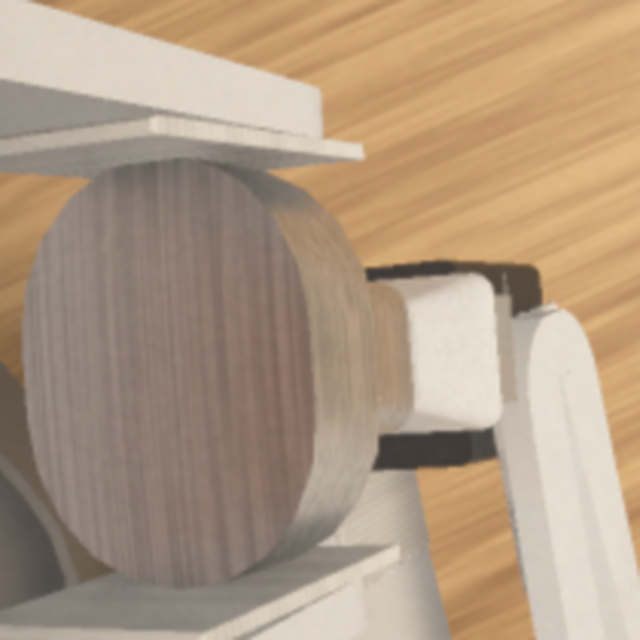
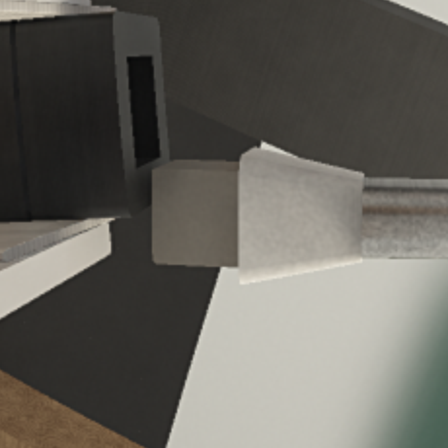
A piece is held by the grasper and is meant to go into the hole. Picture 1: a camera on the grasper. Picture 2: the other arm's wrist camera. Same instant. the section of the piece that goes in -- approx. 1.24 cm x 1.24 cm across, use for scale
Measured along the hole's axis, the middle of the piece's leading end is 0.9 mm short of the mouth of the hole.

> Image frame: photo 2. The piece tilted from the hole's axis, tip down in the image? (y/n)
No
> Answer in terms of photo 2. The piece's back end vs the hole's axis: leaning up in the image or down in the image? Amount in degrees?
6° down
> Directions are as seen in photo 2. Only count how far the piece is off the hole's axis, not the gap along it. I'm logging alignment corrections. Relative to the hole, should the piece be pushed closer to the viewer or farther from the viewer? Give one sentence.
It should be pushed closer to the viewer.
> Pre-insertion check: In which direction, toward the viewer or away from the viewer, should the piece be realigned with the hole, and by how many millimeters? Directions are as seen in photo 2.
Toward the viewer, 2 mm
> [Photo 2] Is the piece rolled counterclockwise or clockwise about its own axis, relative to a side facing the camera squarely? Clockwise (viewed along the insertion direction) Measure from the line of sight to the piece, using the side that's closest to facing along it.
Counterclockwise
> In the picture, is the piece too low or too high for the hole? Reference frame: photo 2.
It's too low in the picture.
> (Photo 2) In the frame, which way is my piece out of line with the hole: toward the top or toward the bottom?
bottom
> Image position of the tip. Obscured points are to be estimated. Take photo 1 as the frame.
[467, 351]
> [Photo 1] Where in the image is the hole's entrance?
[375, 369]
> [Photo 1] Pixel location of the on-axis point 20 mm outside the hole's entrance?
[285, 376]
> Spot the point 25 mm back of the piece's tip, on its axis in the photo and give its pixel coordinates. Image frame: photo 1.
[378, 358]
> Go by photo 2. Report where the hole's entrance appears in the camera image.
[144, 109]
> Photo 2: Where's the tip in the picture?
[162, 209]
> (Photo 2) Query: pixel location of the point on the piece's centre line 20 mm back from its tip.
[309, 215]
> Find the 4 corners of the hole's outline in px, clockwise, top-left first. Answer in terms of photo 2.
[126, 56], [152, 55], [160, 157], [135, 168]
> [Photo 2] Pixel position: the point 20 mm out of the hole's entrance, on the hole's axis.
[292, 99]
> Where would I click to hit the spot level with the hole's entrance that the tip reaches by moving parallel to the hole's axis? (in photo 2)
[155, 209]
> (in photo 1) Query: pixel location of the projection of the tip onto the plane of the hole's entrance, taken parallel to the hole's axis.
[470, 351]
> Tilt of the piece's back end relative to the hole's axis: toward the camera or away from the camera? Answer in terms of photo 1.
Toward
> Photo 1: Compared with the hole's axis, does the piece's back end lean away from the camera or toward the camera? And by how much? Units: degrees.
6° toward
